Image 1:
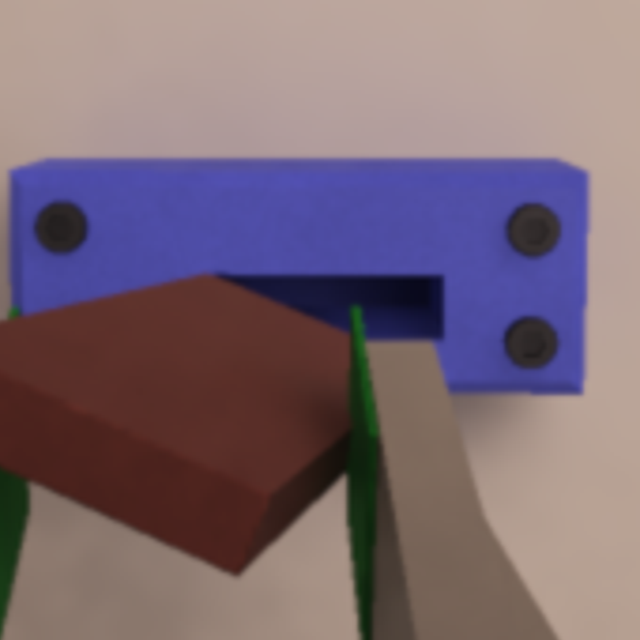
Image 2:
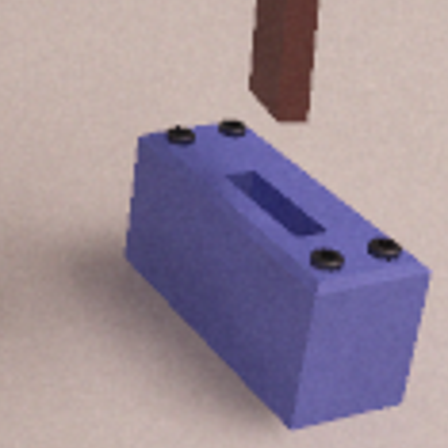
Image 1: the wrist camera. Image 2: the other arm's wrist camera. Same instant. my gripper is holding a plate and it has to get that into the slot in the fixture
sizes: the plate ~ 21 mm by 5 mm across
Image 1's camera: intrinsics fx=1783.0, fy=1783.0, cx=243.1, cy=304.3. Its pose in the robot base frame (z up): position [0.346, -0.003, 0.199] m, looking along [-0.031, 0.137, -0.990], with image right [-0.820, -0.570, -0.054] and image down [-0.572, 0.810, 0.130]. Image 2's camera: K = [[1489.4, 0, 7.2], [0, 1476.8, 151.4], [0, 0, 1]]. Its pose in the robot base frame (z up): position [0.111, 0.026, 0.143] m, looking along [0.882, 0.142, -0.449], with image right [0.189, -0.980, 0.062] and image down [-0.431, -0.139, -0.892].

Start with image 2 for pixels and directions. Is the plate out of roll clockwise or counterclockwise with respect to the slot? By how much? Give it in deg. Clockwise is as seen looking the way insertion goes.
Clockwise, 22 deg
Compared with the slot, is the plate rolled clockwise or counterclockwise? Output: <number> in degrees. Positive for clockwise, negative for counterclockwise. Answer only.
22
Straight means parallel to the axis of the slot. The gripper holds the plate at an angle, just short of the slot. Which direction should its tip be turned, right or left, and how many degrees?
Left, 4 degrees
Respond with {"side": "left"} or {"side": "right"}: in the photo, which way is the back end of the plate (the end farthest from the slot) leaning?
{"side": "left"}
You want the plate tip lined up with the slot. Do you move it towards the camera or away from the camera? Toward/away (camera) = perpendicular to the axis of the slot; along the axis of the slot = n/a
Towards
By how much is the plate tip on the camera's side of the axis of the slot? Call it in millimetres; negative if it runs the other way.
-0.9
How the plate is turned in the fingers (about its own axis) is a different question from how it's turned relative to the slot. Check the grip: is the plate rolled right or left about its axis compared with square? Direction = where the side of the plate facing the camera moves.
Left
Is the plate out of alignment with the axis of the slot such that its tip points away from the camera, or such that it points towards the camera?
Towards
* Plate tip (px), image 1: [304, 344]
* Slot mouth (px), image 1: [328, 307]
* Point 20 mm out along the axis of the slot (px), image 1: [326, 337]
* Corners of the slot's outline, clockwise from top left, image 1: [213, 273], [444, 275], [443, 340], [213, 338]
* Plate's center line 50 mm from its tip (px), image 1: [141, 425]
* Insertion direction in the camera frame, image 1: [0.05, -0.13, 0.99]
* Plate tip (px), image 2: [277, 106]
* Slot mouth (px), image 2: [274, 202]
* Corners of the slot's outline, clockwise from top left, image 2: [222, 175], [254, 170], [329, 231], [296, 238]
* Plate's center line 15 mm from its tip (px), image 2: [285, 16]
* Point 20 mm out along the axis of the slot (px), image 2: [292, 94]
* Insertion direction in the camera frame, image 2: [-0.06, 0.89, 0.45]
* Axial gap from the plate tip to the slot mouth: 17.1 mm
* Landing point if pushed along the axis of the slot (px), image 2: [262, 198]
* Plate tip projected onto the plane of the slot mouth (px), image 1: [308, 318]
